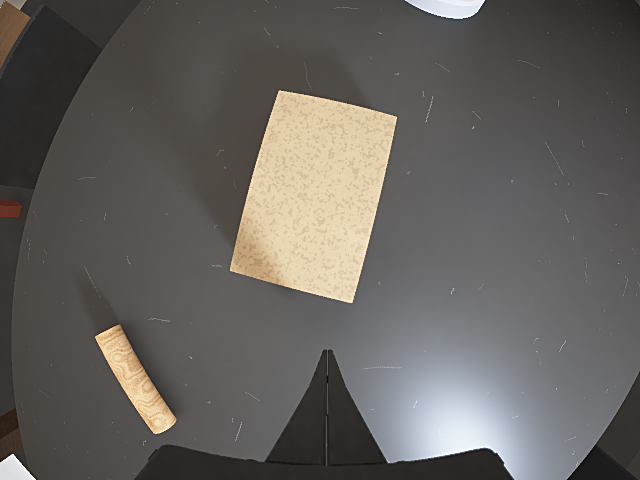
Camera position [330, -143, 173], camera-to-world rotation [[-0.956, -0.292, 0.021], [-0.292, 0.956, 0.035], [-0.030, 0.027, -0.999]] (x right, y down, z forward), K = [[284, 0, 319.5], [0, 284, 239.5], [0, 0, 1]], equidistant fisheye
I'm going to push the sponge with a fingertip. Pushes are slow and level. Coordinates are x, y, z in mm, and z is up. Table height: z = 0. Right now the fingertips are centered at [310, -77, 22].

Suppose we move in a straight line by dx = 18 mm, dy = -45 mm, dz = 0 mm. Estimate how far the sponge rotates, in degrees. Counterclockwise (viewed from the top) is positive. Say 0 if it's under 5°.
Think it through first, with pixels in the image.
The push goes from [327, 354] to [321, 270].
In the image, it goes mostly up.
The center of mass is at [315, 194].
The push's line passes through the center of mass.
Pushing up, through the center of mass, slides it with almost no turn.
Answer: 0
